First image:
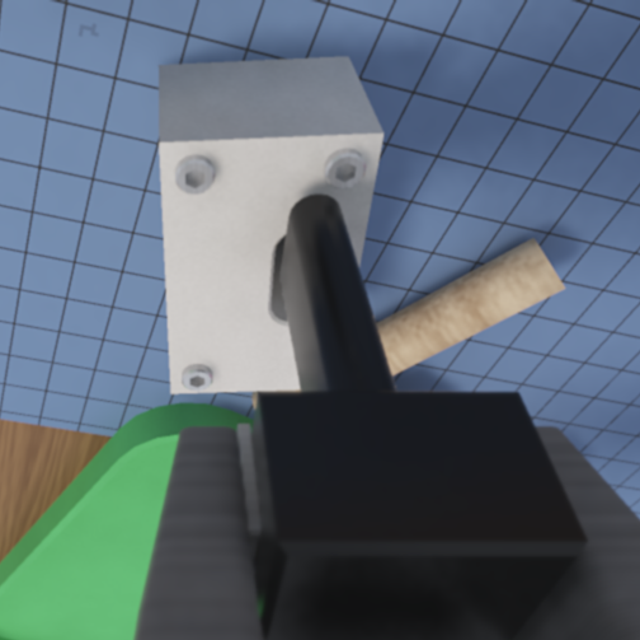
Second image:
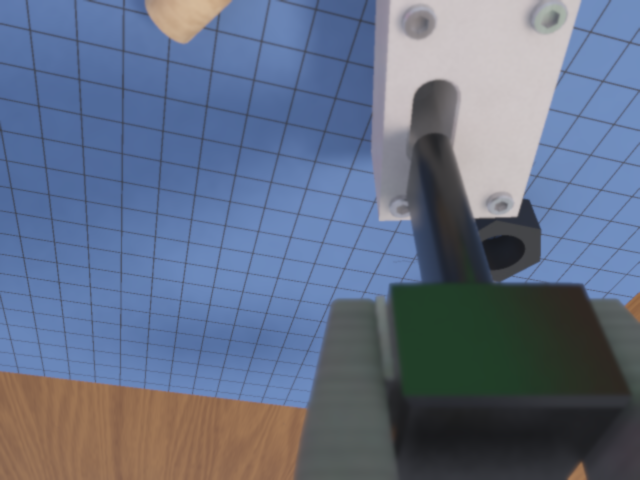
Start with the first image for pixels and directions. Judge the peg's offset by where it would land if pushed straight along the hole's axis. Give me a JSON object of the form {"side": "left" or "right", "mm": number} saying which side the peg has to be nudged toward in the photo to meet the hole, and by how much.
{"side": "left", "mm": 3.0}
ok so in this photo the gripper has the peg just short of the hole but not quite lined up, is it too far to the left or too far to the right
too far to the right
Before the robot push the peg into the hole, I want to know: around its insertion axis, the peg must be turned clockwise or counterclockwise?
Counterclockwise
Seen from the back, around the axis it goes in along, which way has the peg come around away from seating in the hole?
Clockwise
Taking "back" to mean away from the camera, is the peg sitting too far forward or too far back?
too far forward
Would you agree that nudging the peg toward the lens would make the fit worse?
Yes
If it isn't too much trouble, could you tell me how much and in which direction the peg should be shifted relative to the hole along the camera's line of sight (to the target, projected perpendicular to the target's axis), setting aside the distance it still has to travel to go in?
9.6 mm away from the camera
